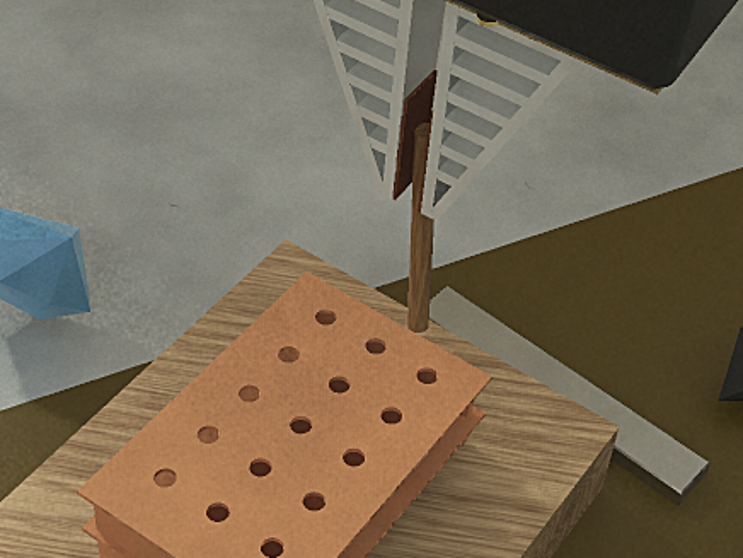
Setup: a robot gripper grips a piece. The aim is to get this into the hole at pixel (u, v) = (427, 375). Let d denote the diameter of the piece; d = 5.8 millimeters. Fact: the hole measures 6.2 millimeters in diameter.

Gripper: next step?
Swing the piece's rear end 3° right, pivoting on its bottom. Move the piece 4.4 mm right and 9.7 mm away from the camera. Then guide it straight in.
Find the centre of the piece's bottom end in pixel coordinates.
(418, 324)
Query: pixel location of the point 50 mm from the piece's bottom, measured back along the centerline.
(423, 192)
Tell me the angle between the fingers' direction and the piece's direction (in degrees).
4°
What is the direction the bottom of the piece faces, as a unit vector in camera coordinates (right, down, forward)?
[-0.02, 0.69, 0.72]
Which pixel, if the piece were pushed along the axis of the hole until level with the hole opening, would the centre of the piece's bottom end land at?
(408, 399)
